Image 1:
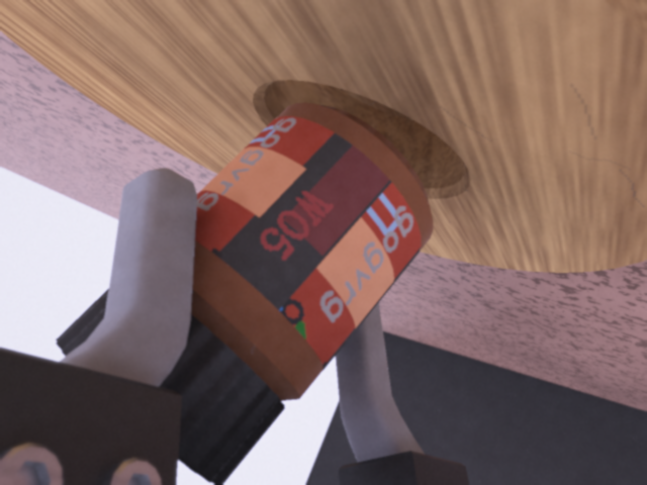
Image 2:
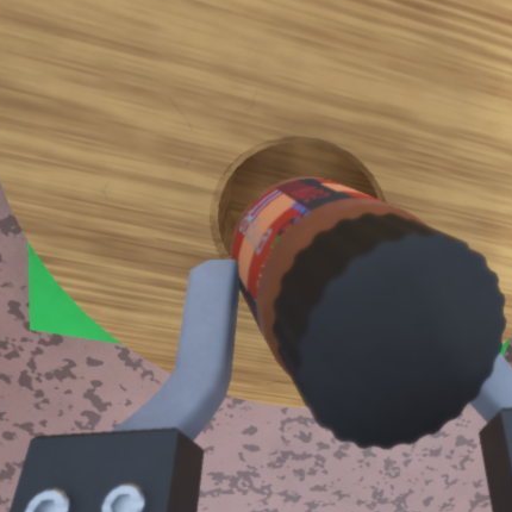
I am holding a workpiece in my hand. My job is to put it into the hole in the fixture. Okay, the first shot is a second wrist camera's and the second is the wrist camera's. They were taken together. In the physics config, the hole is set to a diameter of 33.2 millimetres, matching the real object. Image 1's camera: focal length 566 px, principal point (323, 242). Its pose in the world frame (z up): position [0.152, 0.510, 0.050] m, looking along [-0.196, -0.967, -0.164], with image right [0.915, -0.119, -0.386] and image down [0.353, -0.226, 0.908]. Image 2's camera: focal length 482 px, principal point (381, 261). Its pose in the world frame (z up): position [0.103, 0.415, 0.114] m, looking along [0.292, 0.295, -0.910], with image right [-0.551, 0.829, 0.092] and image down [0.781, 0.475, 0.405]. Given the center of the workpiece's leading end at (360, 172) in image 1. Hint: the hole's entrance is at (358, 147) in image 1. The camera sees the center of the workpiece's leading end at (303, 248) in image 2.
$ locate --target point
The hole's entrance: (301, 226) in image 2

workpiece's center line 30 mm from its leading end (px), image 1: (222, 322)
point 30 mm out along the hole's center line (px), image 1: (282, 326)
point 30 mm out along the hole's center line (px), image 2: (288, 295)
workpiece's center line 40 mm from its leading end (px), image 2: (393, 329)
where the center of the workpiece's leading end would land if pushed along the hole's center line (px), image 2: (305, 240)
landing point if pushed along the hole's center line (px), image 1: (371, 146)
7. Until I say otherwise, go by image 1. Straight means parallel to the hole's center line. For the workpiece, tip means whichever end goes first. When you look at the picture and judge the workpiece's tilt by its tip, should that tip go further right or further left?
The tip should go further left.
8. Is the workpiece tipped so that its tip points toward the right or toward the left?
Its tip points toward the right.
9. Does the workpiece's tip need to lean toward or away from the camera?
It needs to lean toward the camera.
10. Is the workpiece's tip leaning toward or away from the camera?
It's leaning away from the camera.
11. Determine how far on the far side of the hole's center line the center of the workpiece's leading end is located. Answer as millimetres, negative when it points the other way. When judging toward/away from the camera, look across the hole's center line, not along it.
-3
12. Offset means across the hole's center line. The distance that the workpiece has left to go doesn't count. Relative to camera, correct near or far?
Far
